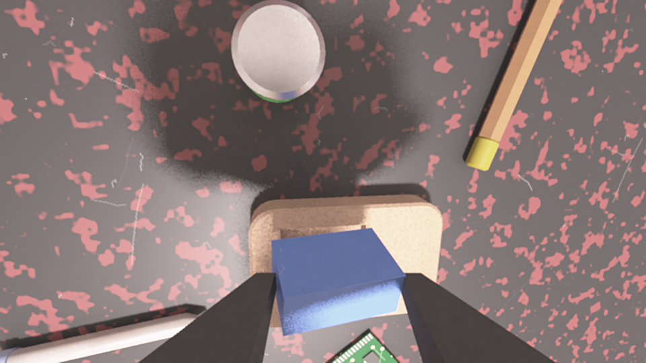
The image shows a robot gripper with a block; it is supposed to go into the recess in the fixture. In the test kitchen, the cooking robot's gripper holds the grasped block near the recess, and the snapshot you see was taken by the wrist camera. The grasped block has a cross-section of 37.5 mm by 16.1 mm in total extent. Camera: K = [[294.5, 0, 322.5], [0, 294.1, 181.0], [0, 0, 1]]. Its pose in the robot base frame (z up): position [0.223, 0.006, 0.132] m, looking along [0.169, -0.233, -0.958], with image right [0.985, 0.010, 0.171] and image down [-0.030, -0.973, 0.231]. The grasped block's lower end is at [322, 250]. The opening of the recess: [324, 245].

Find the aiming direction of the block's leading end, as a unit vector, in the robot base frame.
[-0.12, 0.25, -0.96]

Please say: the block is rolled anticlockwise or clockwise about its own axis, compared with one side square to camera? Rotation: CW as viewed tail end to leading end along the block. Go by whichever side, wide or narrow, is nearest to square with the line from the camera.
Clockwise
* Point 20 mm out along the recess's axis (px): [333, 269]

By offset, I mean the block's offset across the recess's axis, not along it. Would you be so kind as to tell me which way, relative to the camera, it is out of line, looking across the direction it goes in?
Toward the camera

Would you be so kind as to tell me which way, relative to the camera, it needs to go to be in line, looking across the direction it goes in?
Away from the camera
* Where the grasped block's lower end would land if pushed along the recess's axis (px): [314, 230]

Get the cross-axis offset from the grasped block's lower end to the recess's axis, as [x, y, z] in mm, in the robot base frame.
[4.3, -7.4, 0.0]

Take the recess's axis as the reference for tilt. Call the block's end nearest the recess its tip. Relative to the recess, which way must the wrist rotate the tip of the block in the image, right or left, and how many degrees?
Right, 2 degrees

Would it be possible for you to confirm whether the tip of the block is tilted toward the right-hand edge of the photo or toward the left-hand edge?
It is tilted toward the left-hand edge.
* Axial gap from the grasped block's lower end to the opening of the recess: 19.0 mm

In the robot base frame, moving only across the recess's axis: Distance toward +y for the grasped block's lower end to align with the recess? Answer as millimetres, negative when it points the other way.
-7.4

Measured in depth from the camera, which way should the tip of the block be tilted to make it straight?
Away from the camera

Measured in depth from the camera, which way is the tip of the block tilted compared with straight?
Toward the camera
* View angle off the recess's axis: 28 degrees

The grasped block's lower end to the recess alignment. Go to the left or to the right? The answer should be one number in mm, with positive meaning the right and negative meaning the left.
+1.5

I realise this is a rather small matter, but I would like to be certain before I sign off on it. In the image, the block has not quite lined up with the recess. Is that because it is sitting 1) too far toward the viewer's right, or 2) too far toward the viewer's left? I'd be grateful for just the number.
2
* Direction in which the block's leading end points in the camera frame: [-0.28, -0.46, 0.84]
